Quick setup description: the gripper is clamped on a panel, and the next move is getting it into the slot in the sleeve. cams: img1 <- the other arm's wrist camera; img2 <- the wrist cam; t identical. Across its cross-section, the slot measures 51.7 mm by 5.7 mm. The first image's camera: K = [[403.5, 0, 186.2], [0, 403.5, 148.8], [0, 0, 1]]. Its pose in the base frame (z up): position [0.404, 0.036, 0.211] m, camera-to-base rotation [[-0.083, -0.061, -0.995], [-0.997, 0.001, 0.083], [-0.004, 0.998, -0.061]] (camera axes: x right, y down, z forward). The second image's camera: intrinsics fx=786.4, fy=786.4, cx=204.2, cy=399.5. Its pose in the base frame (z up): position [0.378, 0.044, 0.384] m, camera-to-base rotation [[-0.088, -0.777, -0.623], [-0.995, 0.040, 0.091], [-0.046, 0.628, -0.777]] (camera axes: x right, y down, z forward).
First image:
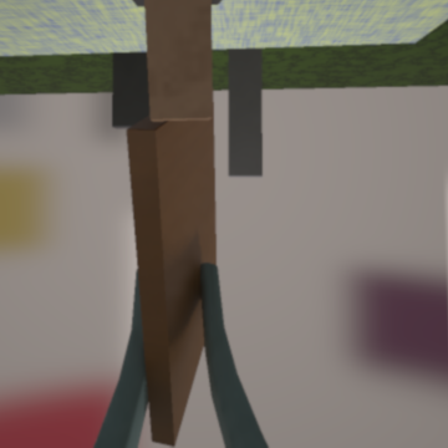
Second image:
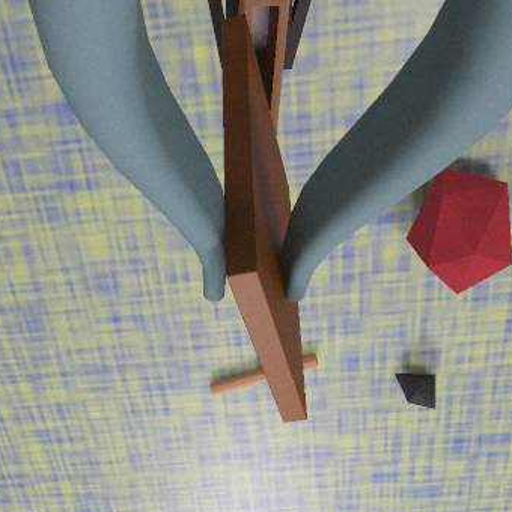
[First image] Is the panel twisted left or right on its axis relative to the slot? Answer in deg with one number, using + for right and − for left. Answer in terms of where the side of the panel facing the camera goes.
-16
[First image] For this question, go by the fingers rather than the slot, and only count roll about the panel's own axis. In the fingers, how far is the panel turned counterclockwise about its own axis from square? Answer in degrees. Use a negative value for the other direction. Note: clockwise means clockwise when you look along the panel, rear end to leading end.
16
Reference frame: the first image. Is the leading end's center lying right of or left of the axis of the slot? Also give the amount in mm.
0.0 mm
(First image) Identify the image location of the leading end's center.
[180, 102]
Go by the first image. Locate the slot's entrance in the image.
[180, 93]
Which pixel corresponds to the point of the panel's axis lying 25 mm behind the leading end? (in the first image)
[184, 203]
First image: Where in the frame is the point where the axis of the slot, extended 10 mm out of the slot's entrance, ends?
[181, 136]
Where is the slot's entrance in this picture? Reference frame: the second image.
[258, 107]
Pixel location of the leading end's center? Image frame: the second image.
[259, 112]
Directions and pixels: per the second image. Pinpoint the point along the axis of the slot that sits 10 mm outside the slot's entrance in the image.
[259, 135]
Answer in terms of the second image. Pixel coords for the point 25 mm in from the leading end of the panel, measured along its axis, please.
[263, 187]
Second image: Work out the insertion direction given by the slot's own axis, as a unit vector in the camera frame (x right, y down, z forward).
[0.01, -0.86, 0.51]
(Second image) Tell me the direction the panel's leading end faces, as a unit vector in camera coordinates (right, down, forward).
[0.00, -0.85, 0.52]
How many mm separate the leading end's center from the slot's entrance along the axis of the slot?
2.1 mm
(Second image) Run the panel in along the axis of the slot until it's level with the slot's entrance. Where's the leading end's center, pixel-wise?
[258, 107]
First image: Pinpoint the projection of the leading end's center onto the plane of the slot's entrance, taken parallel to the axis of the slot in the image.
[180, 93]
